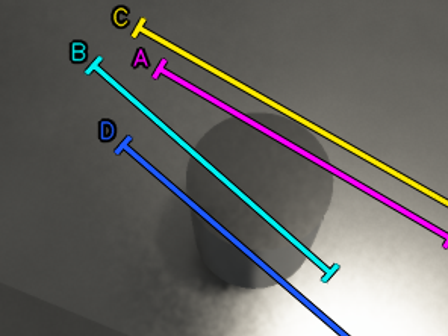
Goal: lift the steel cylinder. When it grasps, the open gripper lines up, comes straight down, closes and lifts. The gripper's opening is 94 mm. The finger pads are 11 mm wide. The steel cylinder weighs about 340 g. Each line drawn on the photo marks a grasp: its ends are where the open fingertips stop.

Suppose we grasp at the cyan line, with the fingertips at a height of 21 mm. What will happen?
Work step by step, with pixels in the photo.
Open fingertips: (93, 65) and (330, 273)
Way in: clear.
The fingers overlap it by 20 mm from their tips.
Width at the pads: 35 mm
Once gripped, the pads press on it head-on.
Weight: about 340 g
Center of mass: (256, 205), 1 mm horizontally from the middle of where it's gripped
The pads can hold that.
Answer: It's held firmly, and lifts cleanly.
